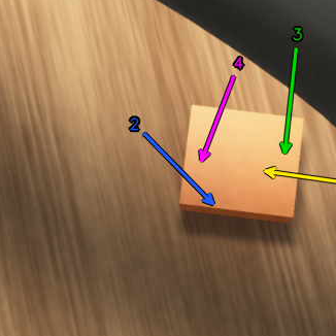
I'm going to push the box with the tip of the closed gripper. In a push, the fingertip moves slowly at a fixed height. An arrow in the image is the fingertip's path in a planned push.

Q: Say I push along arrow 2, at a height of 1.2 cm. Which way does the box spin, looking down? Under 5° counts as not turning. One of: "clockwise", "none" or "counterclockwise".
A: counterclockwise
